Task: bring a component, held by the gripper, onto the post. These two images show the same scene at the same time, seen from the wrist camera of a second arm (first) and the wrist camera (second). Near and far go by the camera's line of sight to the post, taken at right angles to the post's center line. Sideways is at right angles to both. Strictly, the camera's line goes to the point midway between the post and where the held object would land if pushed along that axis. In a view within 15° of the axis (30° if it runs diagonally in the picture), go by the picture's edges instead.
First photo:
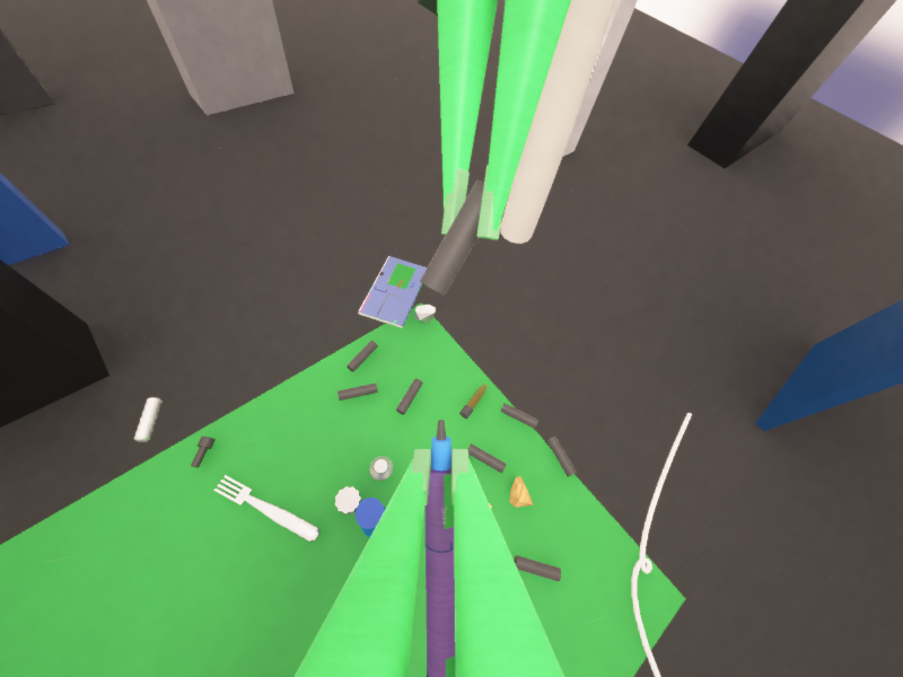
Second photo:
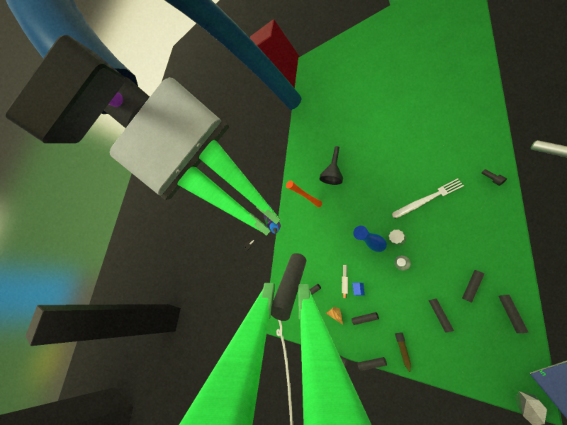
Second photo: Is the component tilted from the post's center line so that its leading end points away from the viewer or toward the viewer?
toward
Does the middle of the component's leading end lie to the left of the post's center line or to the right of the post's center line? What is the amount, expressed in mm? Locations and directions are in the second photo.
right, 8.4 mm
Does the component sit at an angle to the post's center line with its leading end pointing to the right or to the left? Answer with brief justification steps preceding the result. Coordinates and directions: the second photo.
Leading end at (298, 259)
50 mm back along its center line: (280, 311)
If it were straight, that would be at (315, 293)
The difference has a component of 40.2 px to the left
At about 1.58 px/mm, that's 40.2 / 1.58 = 25.4 mm
Its back end leans asin(25.4 / 50) = 31° that way, so its leading end points to the right
Answer: right
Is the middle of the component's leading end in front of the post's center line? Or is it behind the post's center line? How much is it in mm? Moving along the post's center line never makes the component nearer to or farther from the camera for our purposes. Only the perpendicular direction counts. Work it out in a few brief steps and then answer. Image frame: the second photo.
The second photo: leading end at (298, 259), post at (276, 232)
The first photo: leading end at (432, 288), post at (441, 420)
Let g be the gap along the axis, d the offset away from the second photo's camera, and s the offset to the right in the second photo
s ≈ 8.4 mm
In the second photo it looks 27.7 mm out along the axis: 0.33 g + 0.94 d - 0.05 s = 27.7
In the first photo it looks 61.8 mm out along the axis: 0.96 g + 0.26 d + 0.13 s = 61.8
Solving: g = 60.9 mm, d = 8.5 mm
Answer: behind, 8.5 mm
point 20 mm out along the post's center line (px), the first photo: (440, 377)
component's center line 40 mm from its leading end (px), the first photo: (475, 212)
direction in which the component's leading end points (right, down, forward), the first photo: [-0.51, 0.84, 0.17]
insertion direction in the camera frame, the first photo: [0.01, 1.00, 0.07]
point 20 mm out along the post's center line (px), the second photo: (278, 238)
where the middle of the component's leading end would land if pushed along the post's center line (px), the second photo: (286, 235)
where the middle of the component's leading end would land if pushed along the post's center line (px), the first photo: (433, 414)
